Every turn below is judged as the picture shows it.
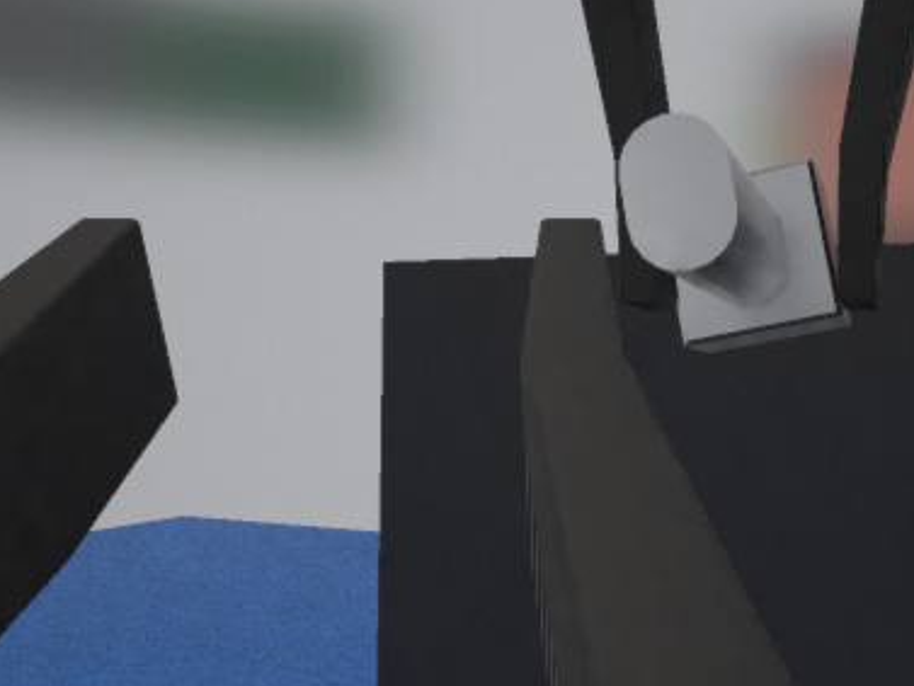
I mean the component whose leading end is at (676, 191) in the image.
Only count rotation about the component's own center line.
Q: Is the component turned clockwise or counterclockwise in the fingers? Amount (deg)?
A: Counterclockwise, 11.1 deg
